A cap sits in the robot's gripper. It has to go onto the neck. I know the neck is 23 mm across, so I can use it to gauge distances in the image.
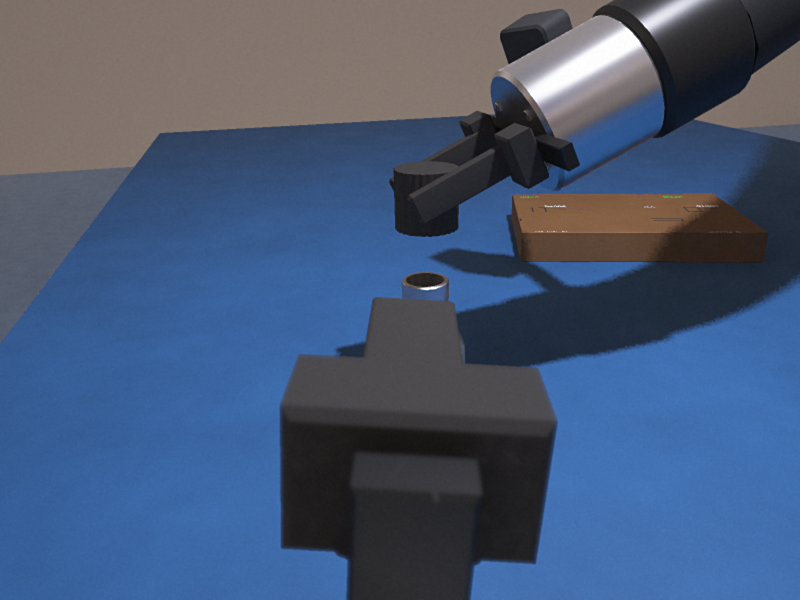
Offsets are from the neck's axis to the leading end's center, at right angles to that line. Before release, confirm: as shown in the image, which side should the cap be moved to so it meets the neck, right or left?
Left

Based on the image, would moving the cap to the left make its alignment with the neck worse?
No

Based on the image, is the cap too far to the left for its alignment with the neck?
No
